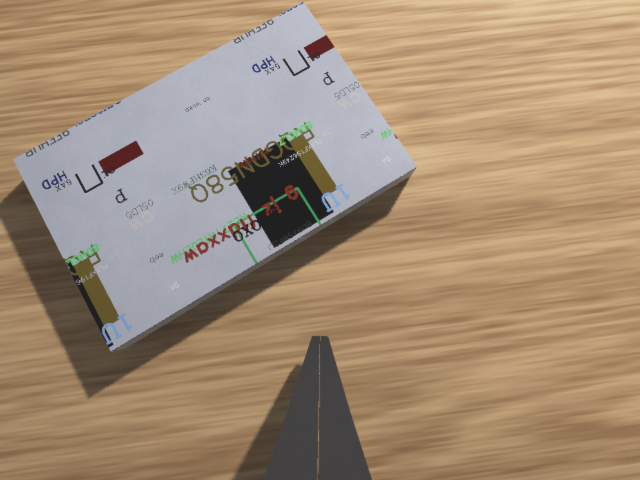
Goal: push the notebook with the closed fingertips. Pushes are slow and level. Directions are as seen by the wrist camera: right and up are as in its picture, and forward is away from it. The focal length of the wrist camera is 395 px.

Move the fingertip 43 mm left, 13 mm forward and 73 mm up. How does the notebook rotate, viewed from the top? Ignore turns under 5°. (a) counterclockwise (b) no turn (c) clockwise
b

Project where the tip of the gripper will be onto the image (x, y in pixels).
(228, 175)
